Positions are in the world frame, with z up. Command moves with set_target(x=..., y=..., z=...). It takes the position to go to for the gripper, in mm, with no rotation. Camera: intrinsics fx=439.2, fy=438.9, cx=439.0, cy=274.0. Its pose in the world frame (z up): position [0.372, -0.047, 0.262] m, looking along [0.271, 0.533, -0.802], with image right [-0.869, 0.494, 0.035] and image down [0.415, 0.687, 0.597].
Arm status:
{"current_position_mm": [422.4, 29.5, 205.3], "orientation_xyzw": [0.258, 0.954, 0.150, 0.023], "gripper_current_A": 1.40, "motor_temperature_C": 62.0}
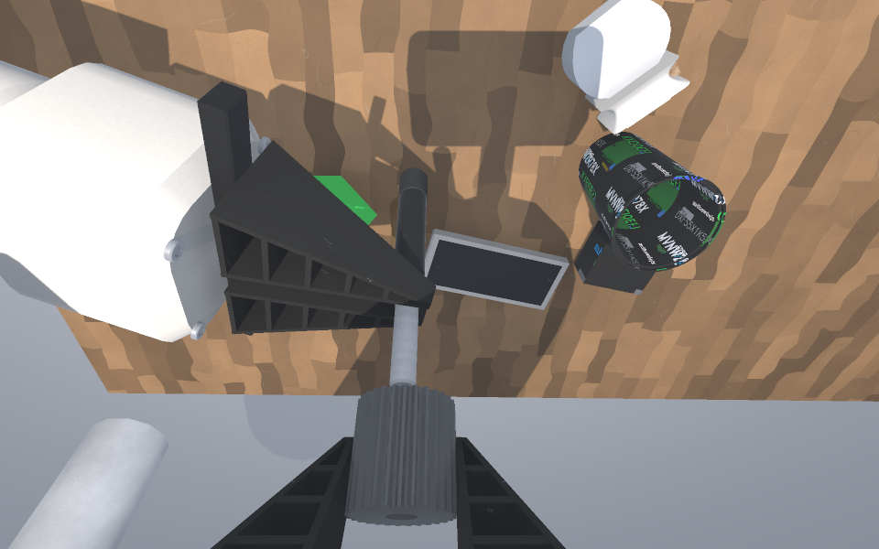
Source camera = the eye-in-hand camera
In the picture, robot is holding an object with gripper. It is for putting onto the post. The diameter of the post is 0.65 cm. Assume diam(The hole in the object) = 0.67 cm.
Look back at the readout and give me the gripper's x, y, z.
[422.4, 29.5, 205.3]

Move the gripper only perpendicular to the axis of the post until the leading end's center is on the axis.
set_target(x=423.6, y=29.2, z=205.2)
